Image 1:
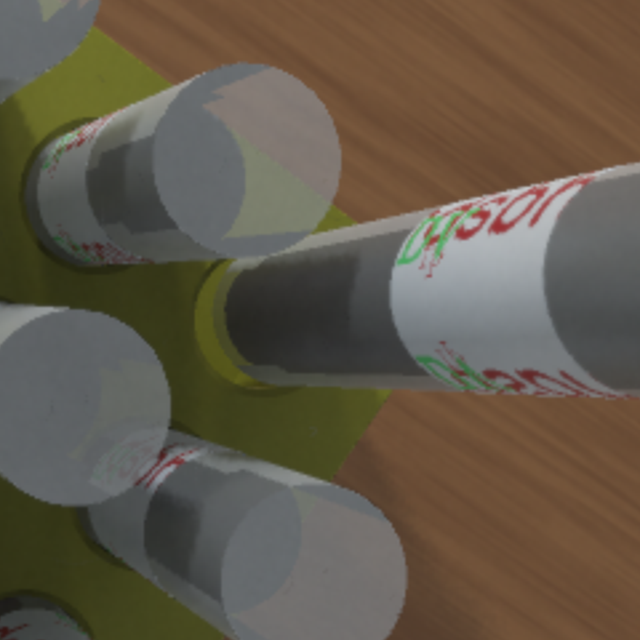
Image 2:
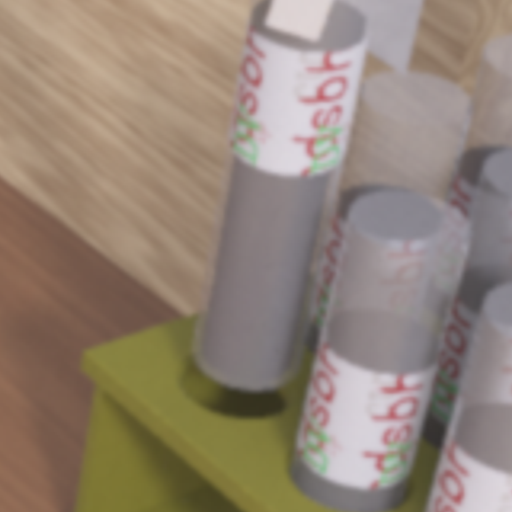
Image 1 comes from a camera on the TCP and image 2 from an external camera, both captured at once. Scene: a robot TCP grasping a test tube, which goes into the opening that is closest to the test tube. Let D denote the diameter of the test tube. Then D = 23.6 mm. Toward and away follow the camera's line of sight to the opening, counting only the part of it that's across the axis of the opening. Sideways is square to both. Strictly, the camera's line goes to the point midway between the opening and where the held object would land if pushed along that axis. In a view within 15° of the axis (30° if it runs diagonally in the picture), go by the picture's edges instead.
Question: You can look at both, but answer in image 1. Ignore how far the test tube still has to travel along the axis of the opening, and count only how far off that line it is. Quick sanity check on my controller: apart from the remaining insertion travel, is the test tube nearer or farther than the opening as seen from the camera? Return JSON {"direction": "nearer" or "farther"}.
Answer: {"direction": "nearer"}

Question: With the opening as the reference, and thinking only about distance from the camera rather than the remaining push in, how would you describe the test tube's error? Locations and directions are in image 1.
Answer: Closer to the camera than the target

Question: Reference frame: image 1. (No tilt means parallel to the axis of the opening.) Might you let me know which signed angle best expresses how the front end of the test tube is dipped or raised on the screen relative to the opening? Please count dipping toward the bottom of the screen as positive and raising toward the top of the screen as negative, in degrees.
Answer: +4°

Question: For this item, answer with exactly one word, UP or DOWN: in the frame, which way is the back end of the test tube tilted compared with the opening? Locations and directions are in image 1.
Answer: UP

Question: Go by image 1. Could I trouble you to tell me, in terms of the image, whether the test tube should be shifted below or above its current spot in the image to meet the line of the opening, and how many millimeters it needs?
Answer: Below, 1.1 mm

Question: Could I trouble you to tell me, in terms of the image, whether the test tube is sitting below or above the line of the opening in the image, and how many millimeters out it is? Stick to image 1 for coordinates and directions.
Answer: Above, 1.1 mm
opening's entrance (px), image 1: (265, 319)
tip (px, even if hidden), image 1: (278, 314)
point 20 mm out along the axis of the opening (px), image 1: (316, 323)
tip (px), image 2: (245, 359)
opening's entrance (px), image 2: (236, 382)
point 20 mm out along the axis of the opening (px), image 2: (250, 312)
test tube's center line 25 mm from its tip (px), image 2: (261, 272)
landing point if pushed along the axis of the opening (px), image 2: (239, 386)
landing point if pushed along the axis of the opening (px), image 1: (259, 313)

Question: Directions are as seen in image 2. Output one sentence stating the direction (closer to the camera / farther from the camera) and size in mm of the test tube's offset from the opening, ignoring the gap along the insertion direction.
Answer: The test tube is 1.2 mm closer to the camera.
